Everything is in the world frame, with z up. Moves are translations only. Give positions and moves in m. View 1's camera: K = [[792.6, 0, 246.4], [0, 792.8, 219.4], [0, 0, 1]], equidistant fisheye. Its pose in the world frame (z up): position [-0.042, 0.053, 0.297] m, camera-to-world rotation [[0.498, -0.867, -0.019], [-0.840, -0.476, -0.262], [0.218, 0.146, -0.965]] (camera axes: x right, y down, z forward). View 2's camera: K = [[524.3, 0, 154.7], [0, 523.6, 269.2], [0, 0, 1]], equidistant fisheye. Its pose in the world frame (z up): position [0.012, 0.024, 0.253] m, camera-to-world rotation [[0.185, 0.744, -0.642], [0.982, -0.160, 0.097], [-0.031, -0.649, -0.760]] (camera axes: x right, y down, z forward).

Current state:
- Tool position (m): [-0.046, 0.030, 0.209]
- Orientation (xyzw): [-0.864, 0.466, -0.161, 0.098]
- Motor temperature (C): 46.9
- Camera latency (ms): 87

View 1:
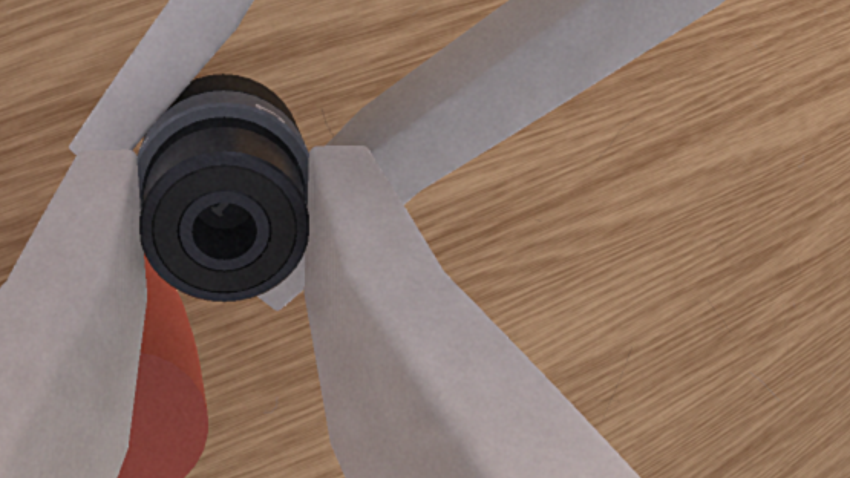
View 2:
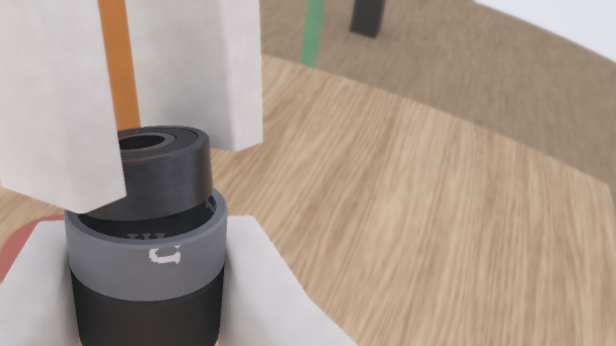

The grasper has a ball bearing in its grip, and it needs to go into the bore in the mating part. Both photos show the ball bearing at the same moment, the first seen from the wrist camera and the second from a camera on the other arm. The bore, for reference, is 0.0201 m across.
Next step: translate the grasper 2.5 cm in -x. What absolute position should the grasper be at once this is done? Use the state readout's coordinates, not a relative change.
[-0.071, 0.030, 0.209]
